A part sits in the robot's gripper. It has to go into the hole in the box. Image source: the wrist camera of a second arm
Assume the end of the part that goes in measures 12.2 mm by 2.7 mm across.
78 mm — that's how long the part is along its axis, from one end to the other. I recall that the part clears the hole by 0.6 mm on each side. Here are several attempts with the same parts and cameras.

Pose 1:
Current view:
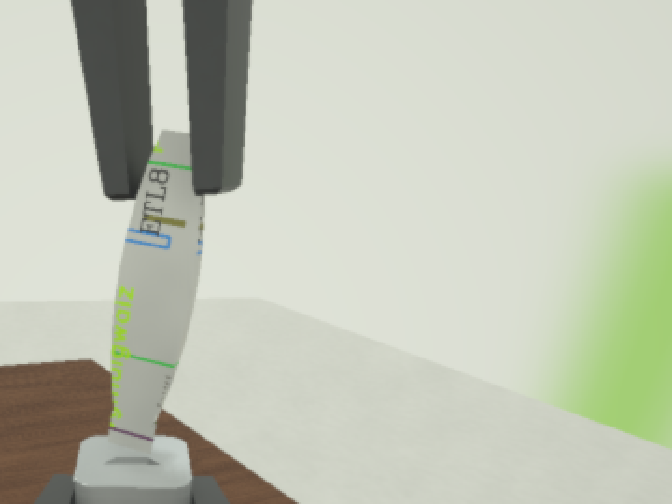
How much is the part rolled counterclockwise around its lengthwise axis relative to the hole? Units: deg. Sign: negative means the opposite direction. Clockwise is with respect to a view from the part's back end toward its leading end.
-18
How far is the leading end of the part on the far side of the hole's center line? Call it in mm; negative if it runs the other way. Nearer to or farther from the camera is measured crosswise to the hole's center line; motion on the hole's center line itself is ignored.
3.1

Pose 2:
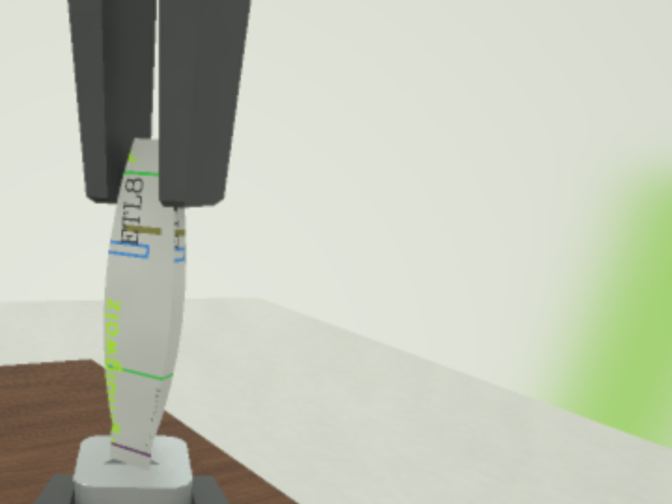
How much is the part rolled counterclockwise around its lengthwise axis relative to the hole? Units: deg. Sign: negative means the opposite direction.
-31
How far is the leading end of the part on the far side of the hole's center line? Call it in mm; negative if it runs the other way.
-1.8

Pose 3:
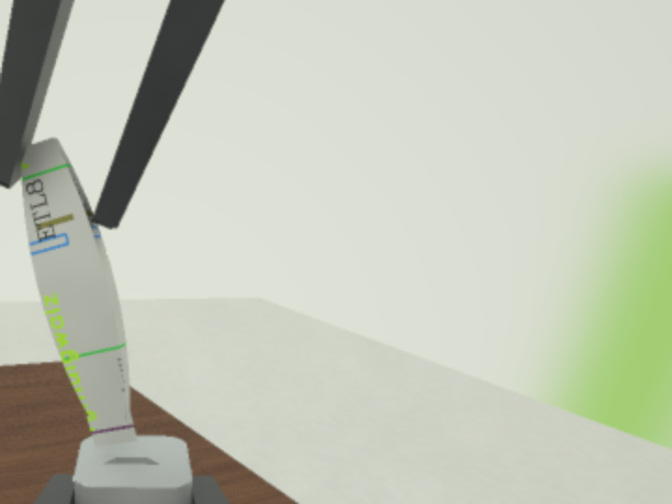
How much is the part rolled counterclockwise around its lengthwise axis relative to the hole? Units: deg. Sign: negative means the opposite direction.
-15
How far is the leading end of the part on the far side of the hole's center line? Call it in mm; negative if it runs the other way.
4.1

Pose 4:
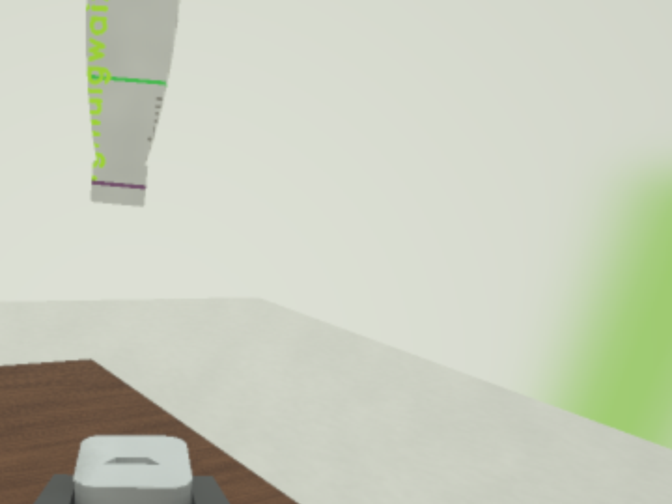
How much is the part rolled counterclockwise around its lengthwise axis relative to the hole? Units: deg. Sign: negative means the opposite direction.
-5
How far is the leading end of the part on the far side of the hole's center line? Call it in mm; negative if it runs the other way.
-2.4

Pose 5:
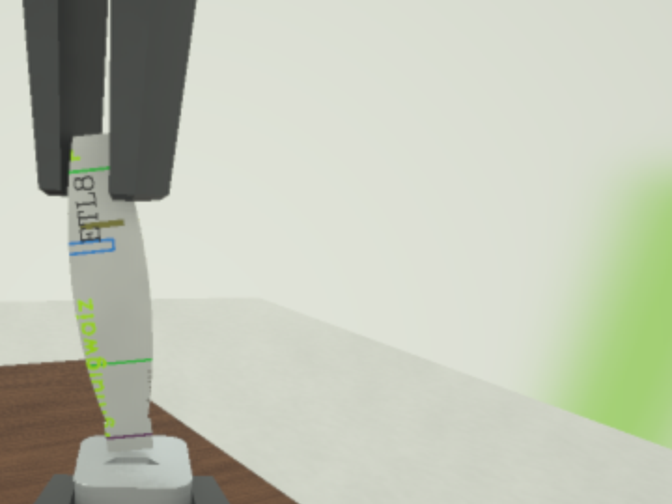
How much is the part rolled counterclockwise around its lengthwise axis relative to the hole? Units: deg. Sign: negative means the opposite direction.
0
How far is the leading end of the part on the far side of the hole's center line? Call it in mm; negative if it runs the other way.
4.1

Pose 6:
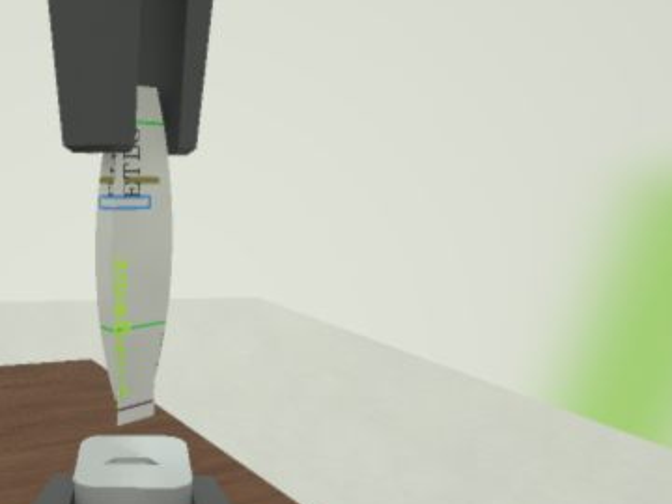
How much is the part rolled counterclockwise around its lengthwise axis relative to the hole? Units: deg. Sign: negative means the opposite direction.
39
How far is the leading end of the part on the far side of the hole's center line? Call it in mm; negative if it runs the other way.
1.8

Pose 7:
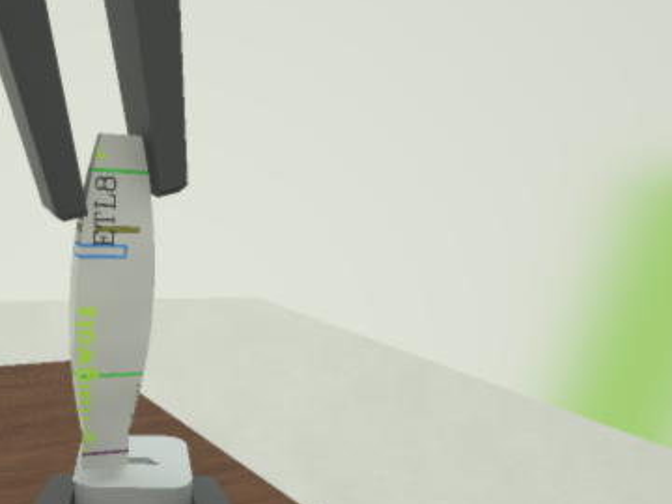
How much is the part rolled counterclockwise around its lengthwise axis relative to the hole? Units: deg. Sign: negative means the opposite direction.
18
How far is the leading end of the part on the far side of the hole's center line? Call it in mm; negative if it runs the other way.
-4.5

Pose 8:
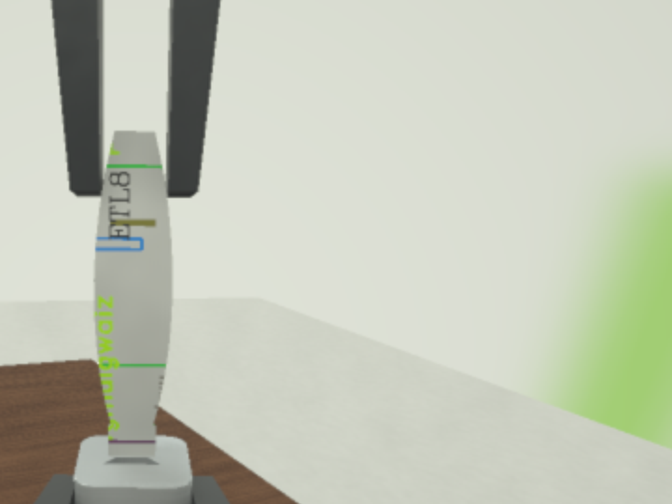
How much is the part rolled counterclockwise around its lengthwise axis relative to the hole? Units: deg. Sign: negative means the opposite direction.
0
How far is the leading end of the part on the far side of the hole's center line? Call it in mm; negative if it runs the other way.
0.0
